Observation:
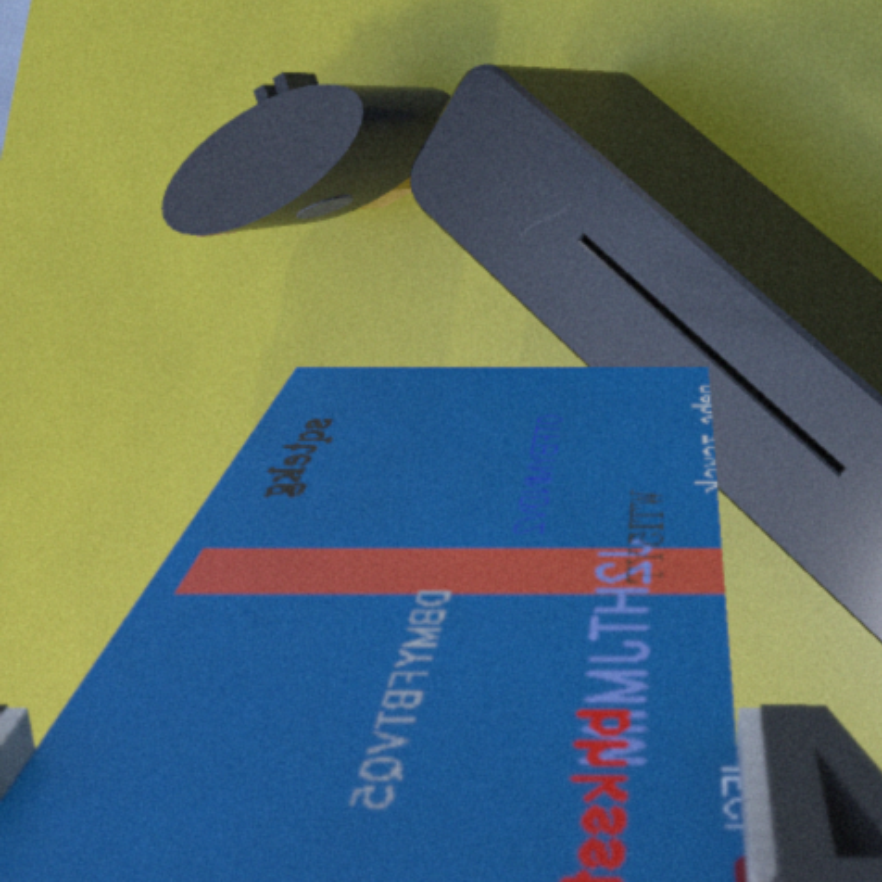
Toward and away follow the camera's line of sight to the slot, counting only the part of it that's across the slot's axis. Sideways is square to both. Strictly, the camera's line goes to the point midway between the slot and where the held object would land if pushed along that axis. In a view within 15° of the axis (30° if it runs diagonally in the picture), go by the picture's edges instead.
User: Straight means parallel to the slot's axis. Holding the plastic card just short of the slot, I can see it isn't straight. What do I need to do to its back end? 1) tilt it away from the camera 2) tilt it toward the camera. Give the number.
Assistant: 1
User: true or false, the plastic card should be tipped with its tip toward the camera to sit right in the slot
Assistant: true
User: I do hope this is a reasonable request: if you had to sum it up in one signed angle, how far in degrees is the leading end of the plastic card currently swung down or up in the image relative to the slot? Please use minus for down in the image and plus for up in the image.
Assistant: +22°
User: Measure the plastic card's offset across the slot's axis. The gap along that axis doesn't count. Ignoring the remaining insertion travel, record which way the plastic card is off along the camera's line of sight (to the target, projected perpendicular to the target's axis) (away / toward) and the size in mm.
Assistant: Away, 10.6 mm
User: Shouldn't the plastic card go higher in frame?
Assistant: No
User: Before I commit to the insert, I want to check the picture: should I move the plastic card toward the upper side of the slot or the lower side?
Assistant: Move it toward the lower side in the picture.
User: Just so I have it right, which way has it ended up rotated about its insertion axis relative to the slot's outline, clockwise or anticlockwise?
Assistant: Anticlockwise
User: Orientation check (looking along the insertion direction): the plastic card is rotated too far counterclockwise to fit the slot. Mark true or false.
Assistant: True
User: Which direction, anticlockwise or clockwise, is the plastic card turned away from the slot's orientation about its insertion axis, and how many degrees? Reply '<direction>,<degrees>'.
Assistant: anticlockwise,33
